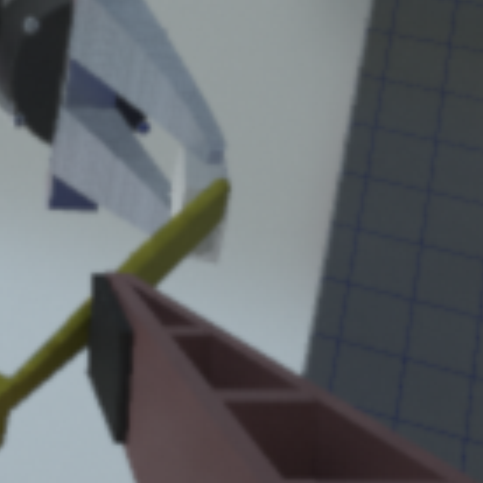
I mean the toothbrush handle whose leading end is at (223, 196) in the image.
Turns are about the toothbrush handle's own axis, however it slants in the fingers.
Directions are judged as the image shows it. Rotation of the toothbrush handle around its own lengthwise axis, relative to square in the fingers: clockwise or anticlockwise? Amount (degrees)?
8° clockwise

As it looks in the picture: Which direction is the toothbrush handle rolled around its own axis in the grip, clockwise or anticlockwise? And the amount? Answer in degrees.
8° clockwise
